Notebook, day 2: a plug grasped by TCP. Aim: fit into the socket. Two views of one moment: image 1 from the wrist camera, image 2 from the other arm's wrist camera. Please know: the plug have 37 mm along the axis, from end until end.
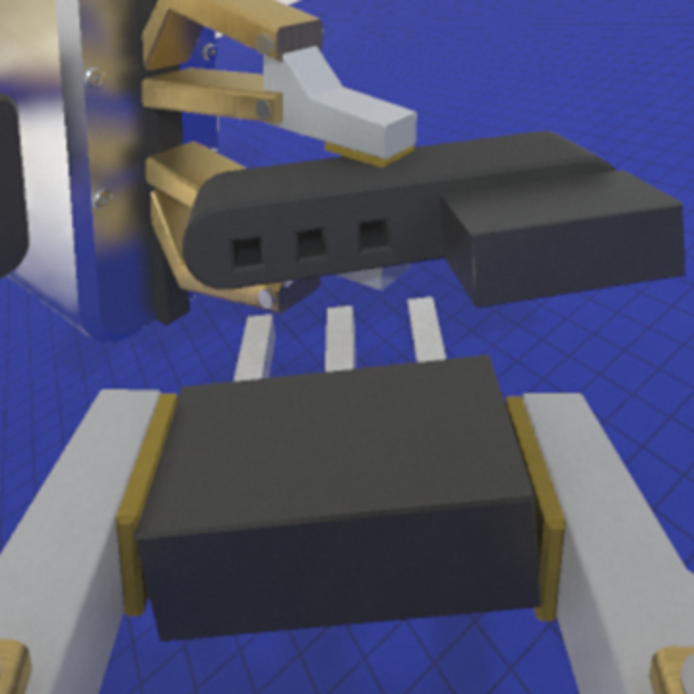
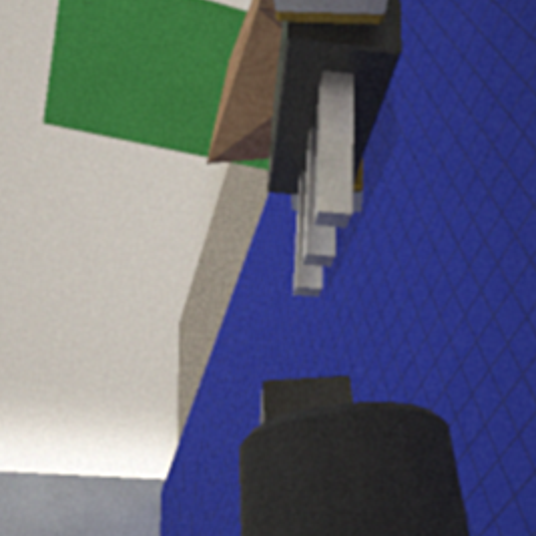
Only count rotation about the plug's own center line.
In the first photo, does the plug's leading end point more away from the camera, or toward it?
away
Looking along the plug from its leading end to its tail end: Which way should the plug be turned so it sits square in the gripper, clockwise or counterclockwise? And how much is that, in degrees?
counterclockwise, 7°
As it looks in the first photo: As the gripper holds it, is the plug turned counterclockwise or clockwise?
counterclockwise
